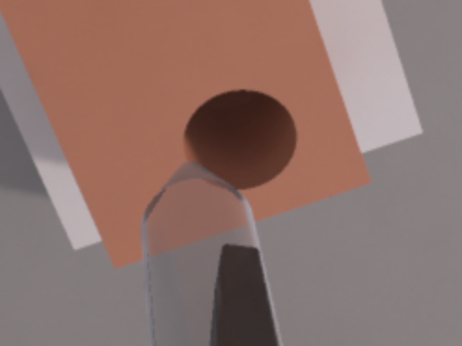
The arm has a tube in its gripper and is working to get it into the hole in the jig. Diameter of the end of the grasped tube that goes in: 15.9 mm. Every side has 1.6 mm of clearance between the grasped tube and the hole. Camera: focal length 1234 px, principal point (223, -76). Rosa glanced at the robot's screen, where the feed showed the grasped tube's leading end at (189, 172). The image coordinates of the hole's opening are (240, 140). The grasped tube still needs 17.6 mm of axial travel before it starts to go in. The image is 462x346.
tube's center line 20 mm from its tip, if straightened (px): (198, 251)
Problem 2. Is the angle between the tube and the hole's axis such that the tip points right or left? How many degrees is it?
1 degree left
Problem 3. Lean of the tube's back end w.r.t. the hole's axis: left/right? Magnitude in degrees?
1 degree right
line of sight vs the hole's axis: 31 degrees
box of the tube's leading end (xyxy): [176, 161, 202, 184]
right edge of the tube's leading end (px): (202, 170)
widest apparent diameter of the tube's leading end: 26 px
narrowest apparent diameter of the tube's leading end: 23 px
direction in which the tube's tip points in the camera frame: [-0.11, -0.35, 0.93]
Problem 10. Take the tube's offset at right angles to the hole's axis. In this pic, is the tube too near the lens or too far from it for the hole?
Too near
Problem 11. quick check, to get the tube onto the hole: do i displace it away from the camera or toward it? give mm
away from the camera, 6 mm
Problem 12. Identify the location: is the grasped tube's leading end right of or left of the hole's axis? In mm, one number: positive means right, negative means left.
-9
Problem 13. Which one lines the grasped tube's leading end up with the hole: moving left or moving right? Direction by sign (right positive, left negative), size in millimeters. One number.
9
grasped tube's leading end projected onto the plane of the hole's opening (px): (182, 115)
